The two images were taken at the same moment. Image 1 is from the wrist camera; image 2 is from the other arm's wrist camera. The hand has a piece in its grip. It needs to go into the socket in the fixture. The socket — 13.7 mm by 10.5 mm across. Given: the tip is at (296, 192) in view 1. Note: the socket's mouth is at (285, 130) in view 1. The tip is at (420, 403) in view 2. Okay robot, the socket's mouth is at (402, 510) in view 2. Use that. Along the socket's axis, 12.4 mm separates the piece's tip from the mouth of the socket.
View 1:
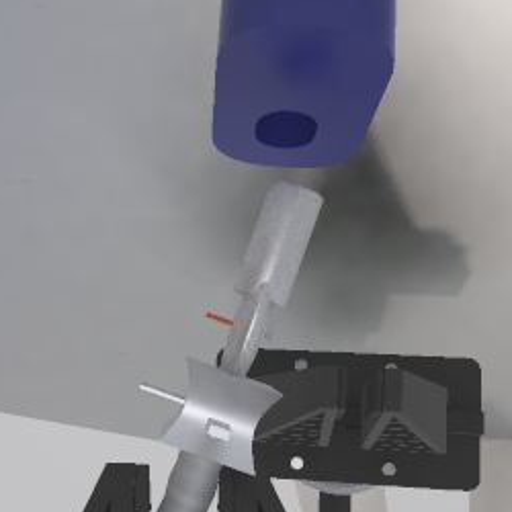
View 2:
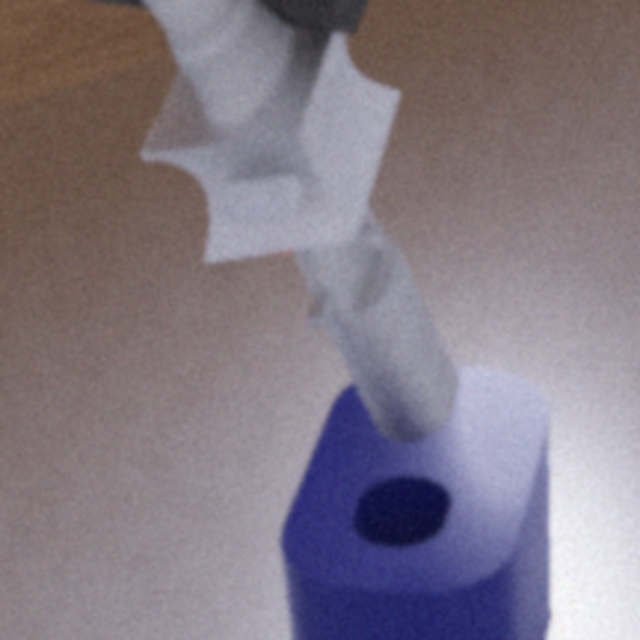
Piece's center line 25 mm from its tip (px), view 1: (246, 333)
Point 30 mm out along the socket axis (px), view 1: (275, 297)
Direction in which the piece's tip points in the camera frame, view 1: [0.34, -0.94, 0.00]
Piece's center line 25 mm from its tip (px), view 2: (332, 230)
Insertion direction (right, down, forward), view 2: [0.01, 0.78, 0.63]
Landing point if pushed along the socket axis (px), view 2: (426, 497)
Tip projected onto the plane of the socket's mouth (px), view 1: (300, 123)

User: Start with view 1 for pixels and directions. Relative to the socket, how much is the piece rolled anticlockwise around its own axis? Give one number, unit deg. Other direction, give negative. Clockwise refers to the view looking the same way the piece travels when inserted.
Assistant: -3

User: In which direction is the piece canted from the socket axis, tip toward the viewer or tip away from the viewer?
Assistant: Toward

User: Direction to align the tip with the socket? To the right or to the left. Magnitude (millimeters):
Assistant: 2.4 mm left

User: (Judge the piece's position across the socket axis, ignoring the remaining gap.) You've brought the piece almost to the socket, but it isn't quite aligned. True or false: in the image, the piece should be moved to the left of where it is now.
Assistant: True

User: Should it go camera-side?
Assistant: No.

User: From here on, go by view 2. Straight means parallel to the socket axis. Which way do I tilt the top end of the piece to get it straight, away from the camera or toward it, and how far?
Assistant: Away from the camera, 10 degrees

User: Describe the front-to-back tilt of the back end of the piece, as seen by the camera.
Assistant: Leaning toward the camera
